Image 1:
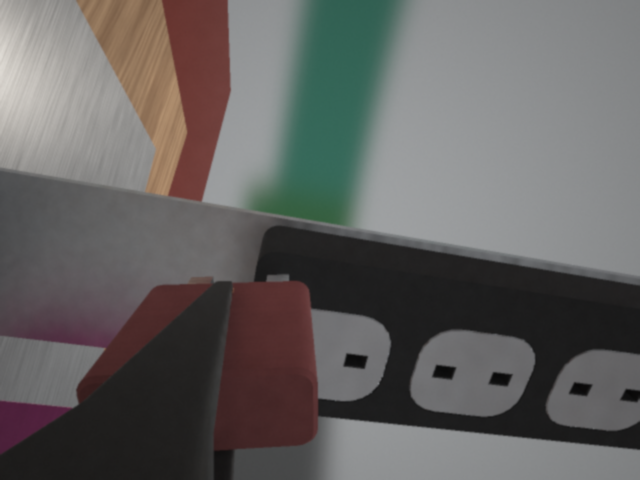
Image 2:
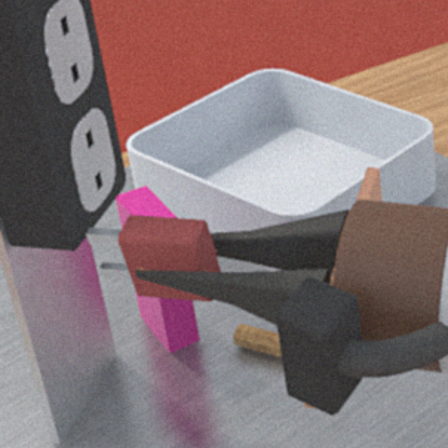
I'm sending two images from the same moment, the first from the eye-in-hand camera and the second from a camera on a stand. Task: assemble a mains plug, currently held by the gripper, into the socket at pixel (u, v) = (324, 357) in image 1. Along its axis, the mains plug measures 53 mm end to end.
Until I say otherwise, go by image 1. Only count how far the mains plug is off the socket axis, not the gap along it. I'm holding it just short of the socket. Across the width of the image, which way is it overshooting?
To the left.
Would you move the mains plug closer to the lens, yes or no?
No
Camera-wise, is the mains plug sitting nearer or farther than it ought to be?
nearer
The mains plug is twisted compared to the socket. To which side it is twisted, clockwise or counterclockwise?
Counterclockwise
